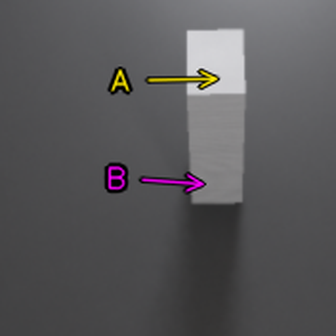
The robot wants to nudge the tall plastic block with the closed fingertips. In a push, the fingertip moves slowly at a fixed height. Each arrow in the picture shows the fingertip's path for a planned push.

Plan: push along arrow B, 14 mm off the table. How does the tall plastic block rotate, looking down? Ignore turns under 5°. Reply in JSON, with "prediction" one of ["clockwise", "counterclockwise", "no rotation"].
{"prediction": "counterclockwise"}
